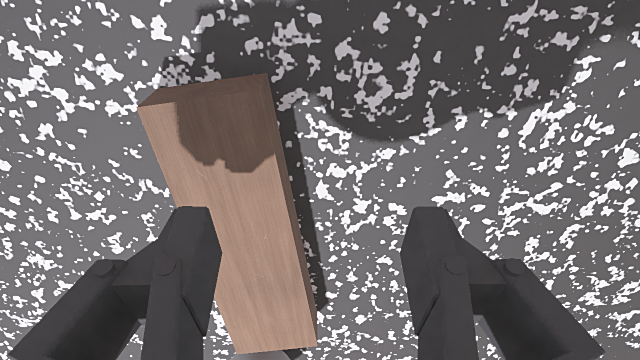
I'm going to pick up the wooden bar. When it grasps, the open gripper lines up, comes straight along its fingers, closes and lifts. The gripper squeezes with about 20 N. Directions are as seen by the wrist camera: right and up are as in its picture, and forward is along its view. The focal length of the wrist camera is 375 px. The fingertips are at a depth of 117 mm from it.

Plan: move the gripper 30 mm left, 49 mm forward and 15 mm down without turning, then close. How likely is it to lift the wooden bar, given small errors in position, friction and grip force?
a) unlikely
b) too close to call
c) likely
c

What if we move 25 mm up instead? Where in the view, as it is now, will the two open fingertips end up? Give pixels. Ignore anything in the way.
(216, 149) and (405, 150)

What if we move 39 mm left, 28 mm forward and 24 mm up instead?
(134, 158) and (288, 159)

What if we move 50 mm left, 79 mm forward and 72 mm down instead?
(161, 349) and (275, 348)

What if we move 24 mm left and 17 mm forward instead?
(163, 224) and (329, 224)

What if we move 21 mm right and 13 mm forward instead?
(288, 226) and (458, 226)
